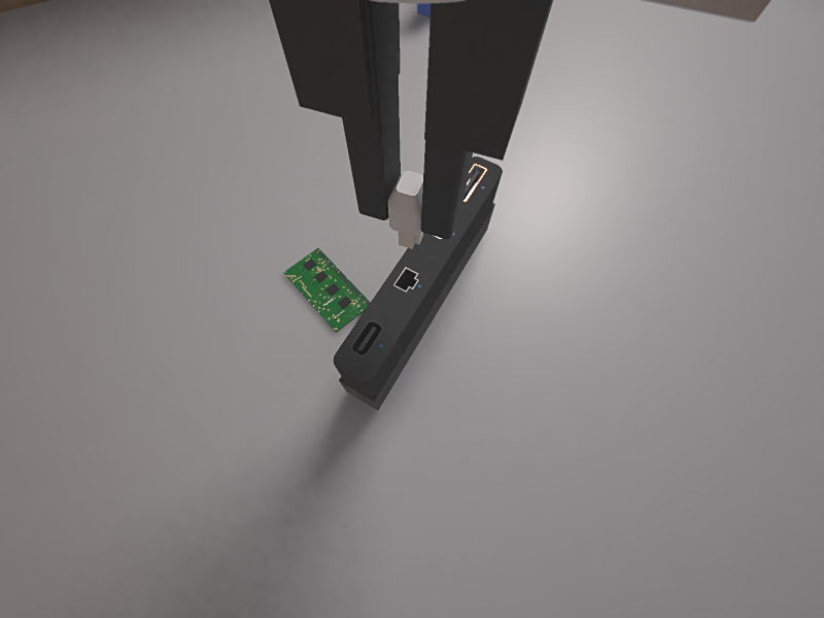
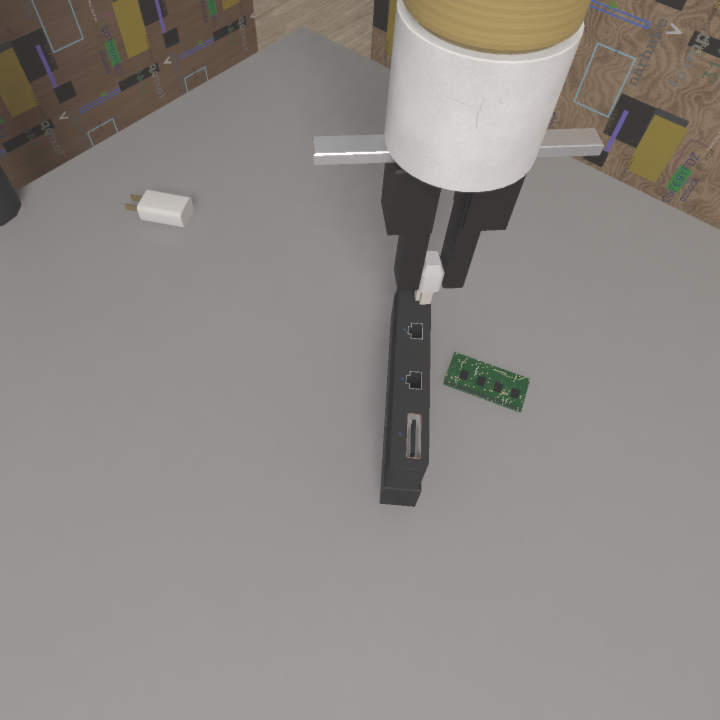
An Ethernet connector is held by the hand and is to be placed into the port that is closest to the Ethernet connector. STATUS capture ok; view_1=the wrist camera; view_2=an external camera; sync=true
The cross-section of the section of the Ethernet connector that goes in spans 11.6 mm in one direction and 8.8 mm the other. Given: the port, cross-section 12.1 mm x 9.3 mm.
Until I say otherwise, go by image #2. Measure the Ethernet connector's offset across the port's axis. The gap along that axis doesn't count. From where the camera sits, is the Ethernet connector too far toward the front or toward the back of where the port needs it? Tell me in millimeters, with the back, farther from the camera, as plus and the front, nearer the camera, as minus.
-2 mm
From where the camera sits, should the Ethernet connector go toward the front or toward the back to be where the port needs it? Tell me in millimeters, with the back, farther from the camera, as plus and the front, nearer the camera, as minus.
+2 mm
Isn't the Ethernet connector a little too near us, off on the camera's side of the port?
Yes
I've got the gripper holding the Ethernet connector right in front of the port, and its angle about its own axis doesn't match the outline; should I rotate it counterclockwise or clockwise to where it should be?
Rotate it 11° clockwise.
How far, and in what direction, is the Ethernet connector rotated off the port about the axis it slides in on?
11 degrees counterclockwise
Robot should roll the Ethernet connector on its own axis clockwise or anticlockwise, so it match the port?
clockwise
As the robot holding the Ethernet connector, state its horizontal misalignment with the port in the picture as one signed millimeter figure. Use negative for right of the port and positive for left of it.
+1 mm
